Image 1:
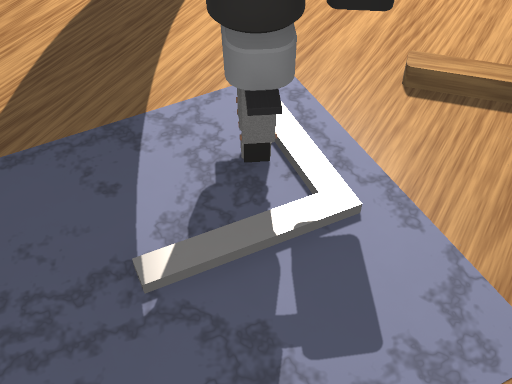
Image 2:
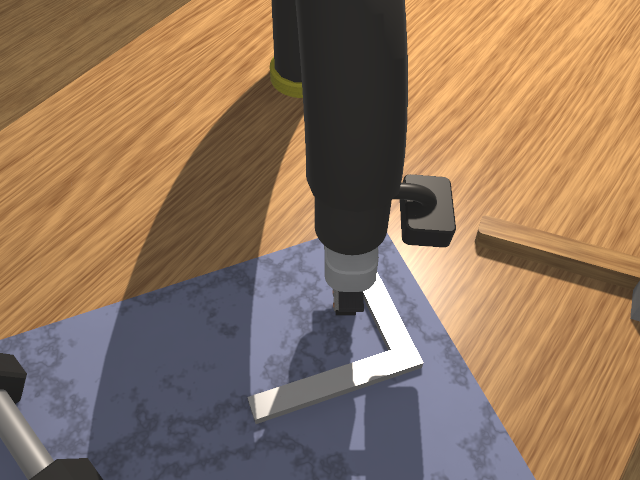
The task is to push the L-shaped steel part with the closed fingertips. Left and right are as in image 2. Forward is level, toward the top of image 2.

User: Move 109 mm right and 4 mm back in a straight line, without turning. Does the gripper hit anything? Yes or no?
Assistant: Yes
